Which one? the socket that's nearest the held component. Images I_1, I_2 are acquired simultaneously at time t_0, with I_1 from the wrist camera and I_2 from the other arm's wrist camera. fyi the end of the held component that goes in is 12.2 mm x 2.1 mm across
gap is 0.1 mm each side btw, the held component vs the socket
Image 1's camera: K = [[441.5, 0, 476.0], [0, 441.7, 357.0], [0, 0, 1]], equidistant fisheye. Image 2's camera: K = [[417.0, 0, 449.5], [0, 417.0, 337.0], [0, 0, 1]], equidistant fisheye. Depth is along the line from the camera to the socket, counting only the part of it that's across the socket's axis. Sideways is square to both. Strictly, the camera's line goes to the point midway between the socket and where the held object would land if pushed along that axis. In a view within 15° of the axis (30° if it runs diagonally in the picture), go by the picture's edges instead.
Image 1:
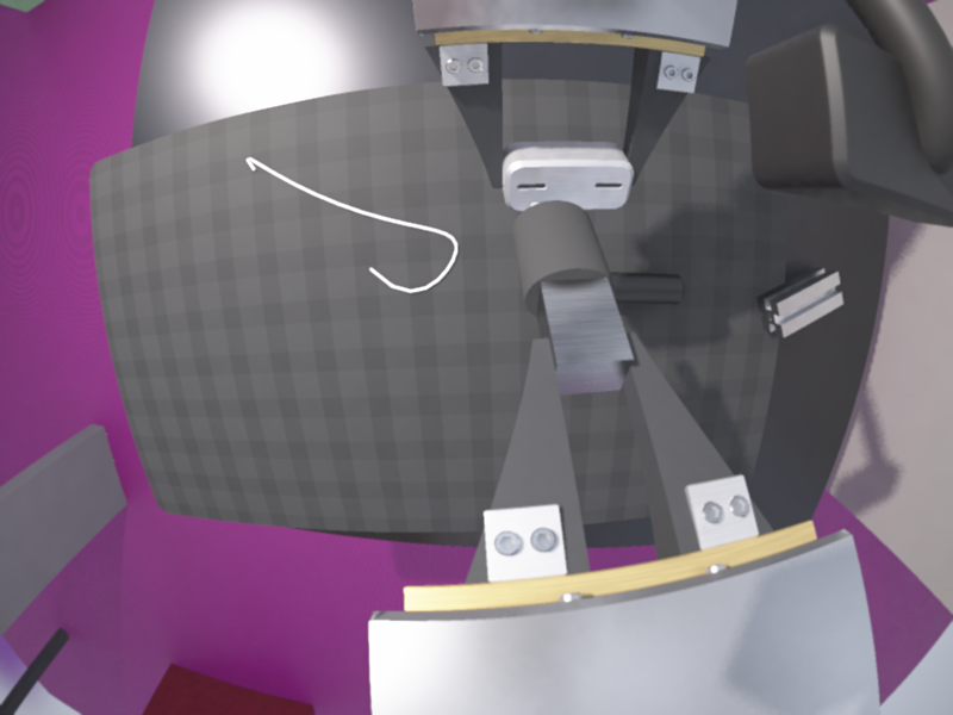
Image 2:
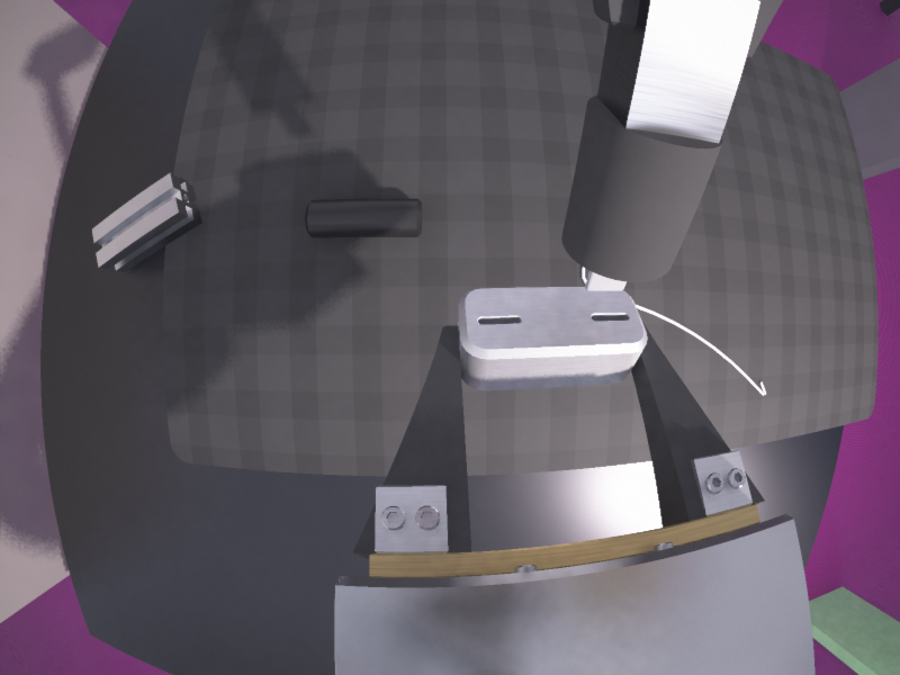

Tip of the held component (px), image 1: (545, 204)
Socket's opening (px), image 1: (532, 186)
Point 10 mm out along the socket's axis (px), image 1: (535, 200)
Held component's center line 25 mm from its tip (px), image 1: (556, 243)
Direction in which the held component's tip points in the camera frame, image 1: [-0.06, -0.82, 0.57]
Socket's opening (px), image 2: (610, 316)
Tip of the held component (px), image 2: (604, 288)
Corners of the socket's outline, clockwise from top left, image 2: (591, 314), (627, 313), (629, 319), (593, 320)
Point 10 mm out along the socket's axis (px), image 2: (620, 294)
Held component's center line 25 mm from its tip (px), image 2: (628, 217)
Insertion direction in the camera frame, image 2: [0.01, 0.61, 0.79]
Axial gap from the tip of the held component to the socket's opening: 9.5 mm
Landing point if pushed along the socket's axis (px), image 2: (596, 310)
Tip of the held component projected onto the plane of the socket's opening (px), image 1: (541, 191)
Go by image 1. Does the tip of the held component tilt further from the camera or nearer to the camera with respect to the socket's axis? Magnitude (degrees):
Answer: 0.0°
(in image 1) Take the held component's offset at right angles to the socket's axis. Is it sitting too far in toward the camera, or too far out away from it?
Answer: Too far out away from it
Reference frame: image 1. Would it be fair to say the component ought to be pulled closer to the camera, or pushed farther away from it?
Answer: pulled
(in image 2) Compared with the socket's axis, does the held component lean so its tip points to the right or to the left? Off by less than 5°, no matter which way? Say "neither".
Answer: neither
